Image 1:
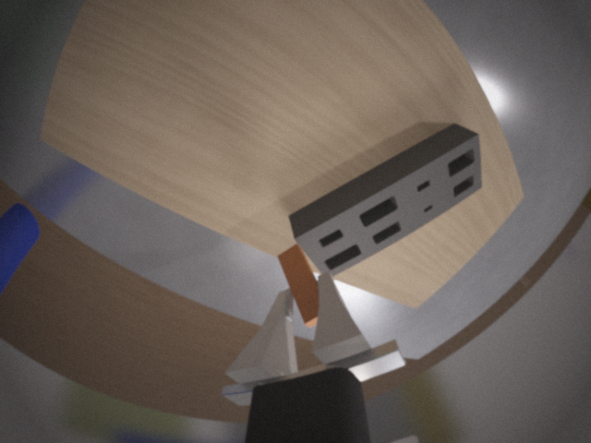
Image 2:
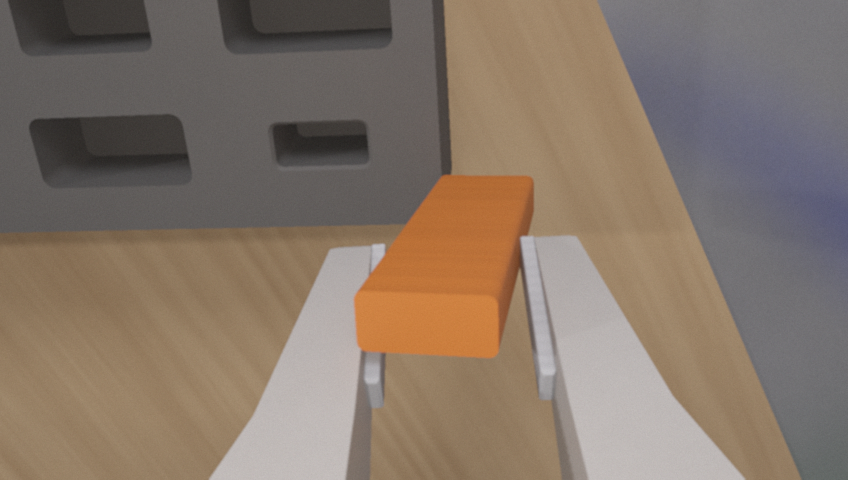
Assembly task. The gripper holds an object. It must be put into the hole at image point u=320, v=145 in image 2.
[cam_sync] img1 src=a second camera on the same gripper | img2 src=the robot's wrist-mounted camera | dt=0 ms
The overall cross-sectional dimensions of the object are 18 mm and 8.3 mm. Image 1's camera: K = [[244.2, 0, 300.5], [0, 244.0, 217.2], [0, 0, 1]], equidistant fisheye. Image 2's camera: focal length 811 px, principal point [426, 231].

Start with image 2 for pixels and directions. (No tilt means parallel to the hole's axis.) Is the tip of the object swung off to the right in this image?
Yes.

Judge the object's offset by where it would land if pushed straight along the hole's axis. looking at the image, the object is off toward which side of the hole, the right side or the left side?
the right side

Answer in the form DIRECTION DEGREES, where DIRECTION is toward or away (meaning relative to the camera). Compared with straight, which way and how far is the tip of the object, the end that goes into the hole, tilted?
away 4.8

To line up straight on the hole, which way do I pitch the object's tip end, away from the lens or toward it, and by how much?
Toward the lens, 4.8°
